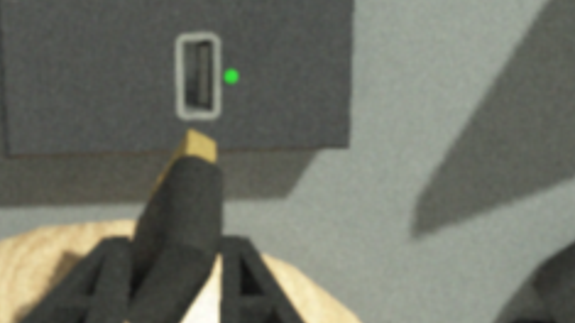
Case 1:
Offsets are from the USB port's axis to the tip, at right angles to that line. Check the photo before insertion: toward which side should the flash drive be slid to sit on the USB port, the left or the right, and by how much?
The right, 3.8 mm

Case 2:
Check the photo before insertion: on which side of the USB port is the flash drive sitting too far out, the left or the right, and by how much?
The left, 3.8 mm

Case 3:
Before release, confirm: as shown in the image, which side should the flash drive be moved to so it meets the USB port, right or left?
Right

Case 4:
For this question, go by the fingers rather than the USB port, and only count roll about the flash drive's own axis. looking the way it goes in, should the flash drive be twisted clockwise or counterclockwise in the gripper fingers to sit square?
counterclockwise

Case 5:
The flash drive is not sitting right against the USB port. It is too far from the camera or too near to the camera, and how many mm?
Too far from the camera, by 6.4 mm.

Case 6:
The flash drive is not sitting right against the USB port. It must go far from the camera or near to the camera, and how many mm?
Near to the camera, by 6.4 mm.

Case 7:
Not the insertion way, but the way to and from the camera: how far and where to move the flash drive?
6.4 mm closer to the camera

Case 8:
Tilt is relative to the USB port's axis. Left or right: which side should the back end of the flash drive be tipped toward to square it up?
Right

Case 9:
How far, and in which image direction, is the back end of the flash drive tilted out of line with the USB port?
4° to the left

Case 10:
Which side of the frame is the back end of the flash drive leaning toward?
Left

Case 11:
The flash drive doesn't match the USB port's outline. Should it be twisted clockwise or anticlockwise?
anticlockwise

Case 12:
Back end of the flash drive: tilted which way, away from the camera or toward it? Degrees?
Away from the camera, 2°

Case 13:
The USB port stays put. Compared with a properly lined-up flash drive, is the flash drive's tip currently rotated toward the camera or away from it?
The tip is rotated 2° toward the camera.

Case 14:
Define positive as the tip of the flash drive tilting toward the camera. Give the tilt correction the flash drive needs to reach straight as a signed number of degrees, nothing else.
-2
